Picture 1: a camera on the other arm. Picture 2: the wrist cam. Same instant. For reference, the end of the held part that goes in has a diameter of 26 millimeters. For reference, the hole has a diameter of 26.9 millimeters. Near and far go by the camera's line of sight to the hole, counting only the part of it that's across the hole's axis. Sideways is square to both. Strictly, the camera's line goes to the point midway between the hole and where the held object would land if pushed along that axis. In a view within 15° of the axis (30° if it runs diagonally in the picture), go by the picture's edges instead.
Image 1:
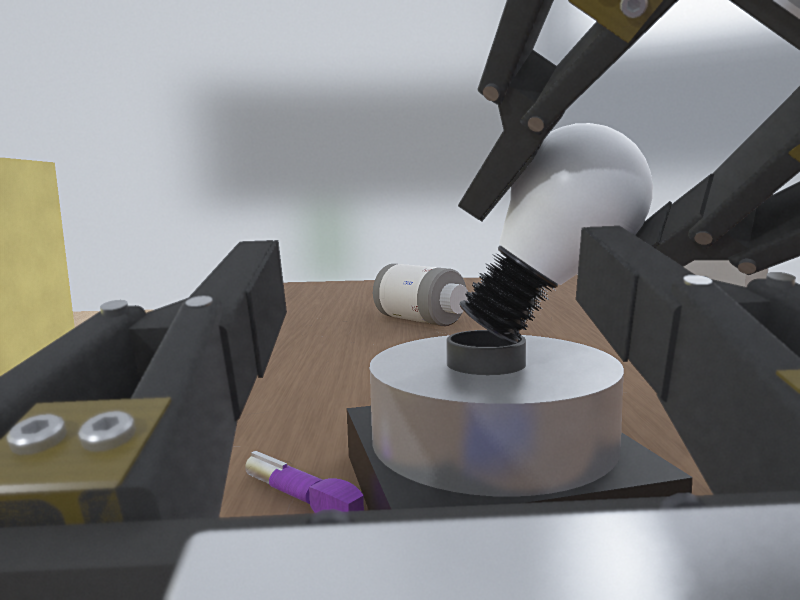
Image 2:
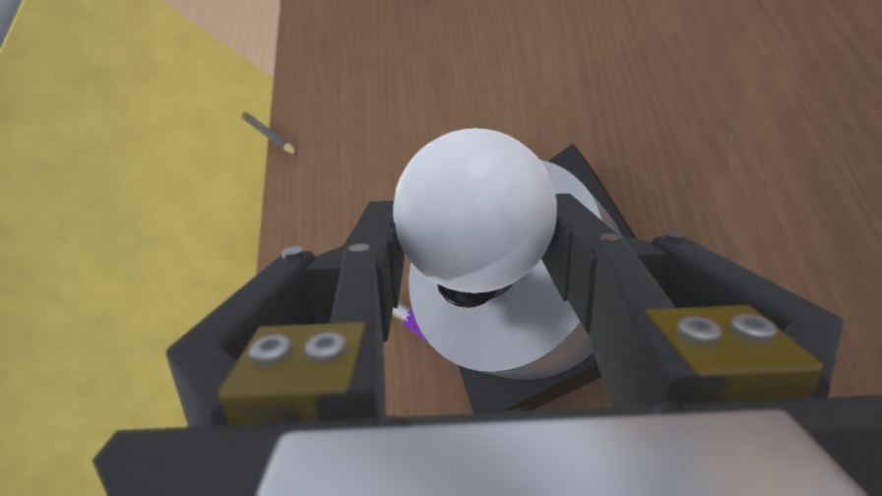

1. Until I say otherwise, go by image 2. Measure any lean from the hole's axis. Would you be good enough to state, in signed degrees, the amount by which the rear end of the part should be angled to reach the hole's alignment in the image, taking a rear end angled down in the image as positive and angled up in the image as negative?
+20°

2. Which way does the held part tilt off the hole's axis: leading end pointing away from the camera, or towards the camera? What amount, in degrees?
away, 29°

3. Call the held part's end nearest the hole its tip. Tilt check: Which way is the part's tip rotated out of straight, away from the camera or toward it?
The tip is rotated 29° away from the camera.

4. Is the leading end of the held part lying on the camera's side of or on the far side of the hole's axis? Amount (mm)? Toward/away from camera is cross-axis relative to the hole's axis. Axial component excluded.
camera's side, 6.3 mm

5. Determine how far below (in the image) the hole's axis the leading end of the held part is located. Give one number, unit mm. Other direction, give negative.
+8.6

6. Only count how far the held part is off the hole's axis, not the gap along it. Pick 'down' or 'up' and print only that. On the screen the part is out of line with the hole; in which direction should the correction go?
up
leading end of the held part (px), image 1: (487,323)
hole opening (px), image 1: (485,338)
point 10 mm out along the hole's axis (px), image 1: (485,312)
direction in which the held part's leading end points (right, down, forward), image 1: [-0.55, 0.82, 0.19]
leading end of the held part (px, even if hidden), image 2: (467,277)
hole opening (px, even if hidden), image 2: (477,258)
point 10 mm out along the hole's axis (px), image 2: (464,251)
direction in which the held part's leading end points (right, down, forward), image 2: [0.01, 0.40, 0.92]
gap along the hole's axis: 8.0 mm
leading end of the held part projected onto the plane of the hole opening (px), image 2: (478,283)
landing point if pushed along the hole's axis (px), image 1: (487,345)
